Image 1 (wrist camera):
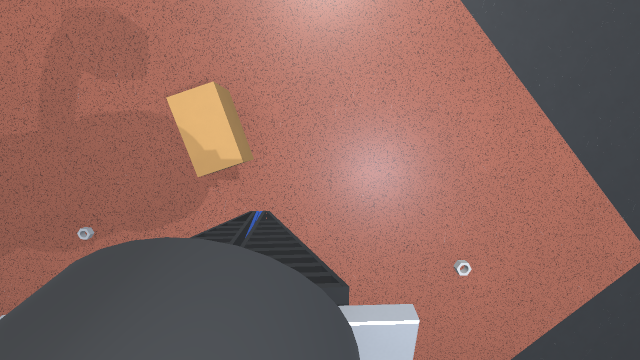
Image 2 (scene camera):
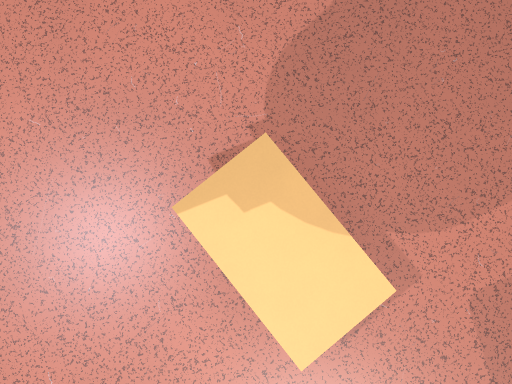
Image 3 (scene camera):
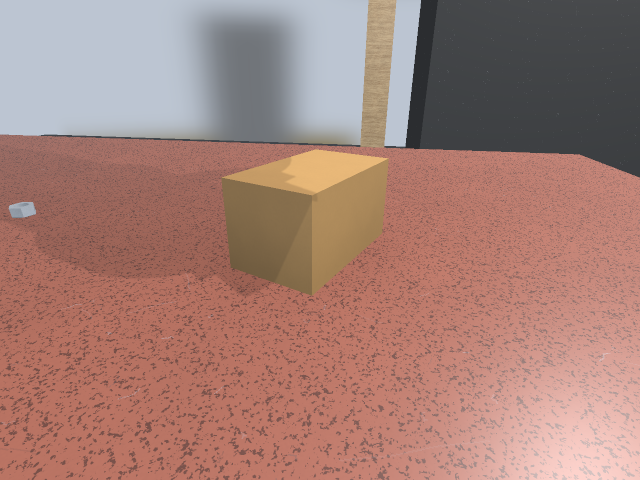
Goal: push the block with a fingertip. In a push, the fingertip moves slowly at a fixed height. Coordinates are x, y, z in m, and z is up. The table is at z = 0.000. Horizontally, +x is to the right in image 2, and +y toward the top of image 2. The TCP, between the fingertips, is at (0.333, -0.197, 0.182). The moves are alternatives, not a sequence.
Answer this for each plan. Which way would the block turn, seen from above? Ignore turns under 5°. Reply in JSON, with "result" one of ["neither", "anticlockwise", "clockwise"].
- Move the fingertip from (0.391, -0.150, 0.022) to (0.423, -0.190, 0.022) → {"result": "clockwise"}
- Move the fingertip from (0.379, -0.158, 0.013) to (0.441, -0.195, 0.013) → {"result": "clockwise"}
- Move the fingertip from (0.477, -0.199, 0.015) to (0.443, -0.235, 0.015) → {"result": "clockwise"}
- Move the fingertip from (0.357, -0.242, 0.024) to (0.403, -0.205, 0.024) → {"result": "clockwise"}
